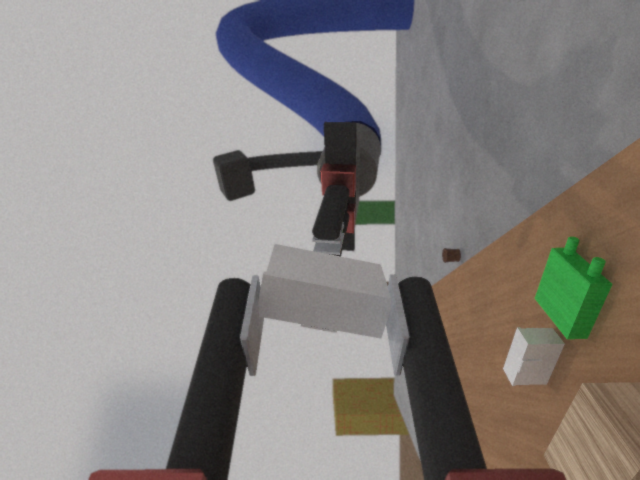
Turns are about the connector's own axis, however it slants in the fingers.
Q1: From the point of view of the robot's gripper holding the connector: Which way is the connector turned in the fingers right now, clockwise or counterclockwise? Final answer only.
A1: Clockwise

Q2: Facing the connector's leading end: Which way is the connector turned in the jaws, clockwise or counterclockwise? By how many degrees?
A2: Counterclockwise, 13 degrees

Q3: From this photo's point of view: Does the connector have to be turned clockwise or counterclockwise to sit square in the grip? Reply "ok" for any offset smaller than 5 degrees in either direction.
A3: Counterclockwise

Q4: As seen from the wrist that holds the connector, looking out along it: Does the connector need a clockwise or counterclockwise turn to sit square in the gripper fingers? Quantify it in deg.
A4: Counterclockwise, 13 degrees
